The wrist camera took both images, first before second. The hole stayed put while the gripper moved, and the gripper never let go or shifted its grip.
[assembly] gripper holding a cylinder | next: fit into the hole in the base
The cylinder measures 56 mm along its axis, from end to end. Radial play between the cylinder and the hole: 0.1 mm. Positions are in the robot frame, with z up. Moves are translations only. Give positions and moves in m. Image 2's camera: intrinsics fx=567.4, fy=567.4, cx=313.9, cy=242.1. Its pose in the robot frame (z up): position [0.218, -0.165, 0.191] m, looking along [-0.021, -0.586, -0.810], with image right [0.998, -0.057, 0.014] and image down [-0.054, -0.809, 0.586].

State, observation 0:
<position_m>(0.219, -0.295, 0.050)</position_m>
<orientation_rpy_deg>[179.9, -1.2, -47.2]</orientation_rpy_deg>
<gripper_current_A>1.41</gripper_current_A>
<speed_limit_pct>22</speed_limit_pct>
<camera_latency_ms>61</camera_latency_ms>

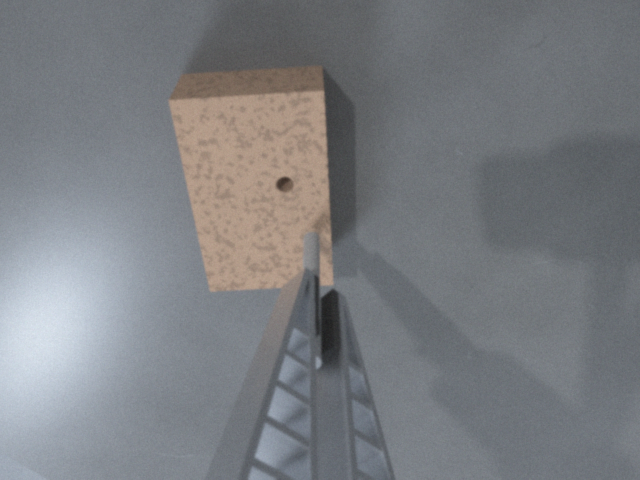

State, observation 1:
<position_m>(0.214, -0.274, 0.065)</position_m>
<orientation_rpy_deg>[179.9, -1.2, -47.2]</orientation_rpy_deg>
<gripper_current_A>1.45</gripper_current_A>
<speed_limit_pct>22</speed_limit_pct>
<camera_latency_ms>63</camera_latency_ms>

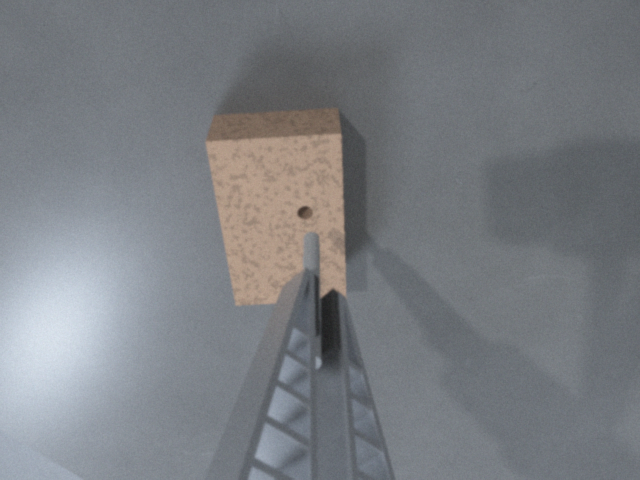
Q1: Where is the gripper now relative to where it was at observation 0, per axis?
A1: (-0.005, 0.021, 0.015)
